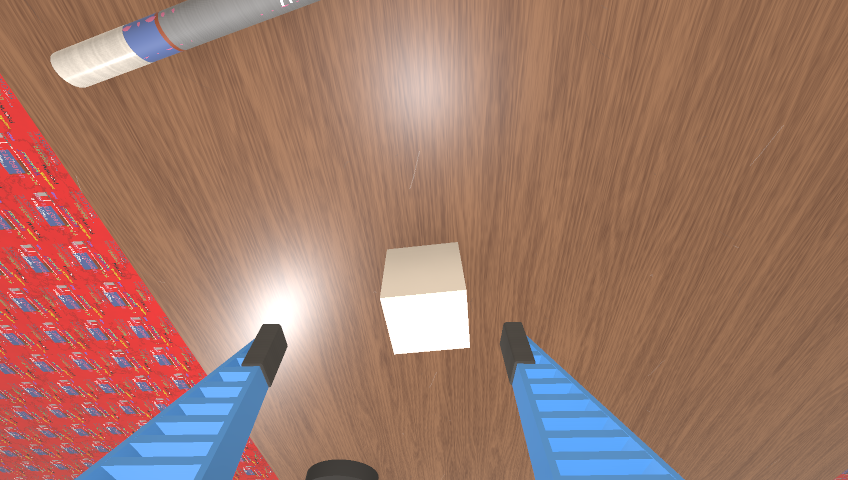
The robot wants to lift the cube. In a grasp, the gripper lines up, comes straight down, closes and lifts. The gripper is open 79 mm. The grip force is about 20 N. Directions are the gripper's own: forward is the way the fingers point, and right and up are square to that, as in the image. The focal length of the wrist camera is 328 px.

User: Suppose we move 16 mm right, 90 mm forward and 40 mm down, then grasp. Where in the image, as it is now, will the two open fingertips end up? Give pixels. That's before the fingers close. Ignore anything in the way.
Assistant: [369, 269] and [489, 268]

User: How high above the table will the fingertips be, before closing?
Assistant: 17 mm

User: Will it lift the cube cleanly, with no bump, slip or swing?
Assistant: Yes.

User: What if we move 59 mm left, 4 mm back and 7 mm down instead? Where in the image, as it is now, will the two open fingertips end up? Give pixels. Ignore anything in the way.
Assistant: [123, 357] and [341, 355]

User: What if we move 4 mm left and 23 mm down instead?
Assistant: [286, 373] and [483, 371]

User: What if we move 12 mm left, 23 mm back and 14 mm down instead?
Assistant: [234, 419] and [474, 417]

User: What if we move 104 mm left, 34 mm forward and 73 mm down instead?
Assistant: [150, 377] and [290, 376]

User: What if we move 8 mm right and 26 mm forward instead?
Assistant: [325, 287] and [507, 285]
